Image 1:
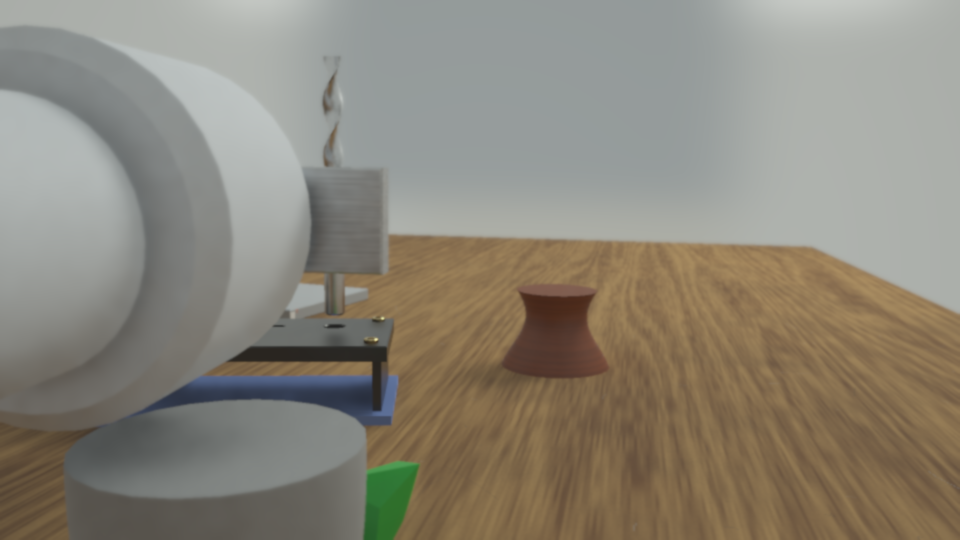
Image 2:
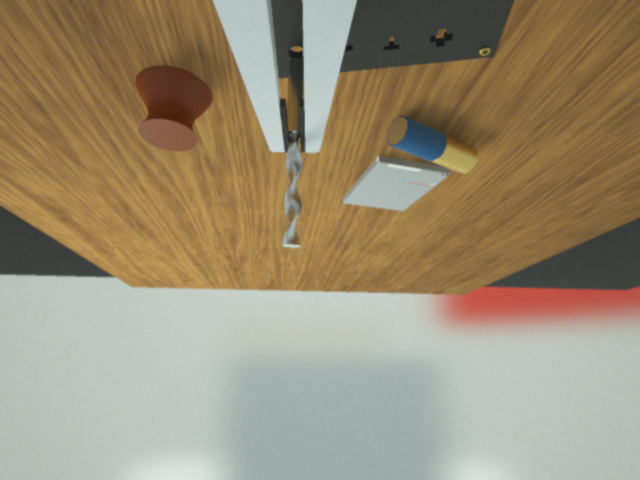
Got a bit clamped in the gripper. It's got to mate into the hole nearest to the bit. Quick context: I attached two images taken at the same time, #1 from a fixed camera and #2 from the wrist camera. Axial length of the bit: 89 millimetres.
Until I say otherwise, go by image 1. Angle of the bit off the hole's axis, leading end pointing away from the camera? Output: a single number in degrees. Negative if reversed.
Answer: 0

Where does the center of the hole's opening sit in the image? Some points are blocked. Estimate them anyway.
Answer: [334, 326]

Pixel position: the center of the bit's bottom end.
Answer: [334, 314]

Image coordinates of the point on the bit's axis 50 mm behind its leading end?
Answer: [333, 172]

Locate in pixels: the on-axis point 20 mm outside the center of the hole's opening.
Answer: [333, 270]

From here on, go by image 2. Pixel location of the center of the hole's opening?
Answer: [296, 53]

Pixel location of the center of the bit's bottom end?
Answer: [296, 62]

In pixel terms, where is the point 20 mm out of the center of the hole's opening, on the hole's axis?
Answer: [295, 89]

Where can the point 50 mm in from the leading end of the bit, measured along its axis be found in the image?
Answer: [294, 157]

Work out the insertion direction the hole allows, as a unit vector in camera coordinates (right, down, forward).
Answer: [0.00, -0.94, 0.33]

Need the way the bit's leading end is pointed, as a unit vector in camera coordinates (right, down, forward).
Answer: [0.00, -0.94, 0.33]

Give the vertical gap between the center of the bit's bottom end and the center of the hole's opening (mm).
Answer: 4.2 mm

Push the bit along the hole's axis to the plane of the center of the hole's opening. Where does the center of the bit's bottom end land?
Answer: [296, 55]

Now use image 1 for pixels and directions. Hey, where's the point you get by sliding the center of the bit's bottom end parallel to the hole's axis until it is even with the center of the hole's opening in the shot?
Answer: [335, 325]
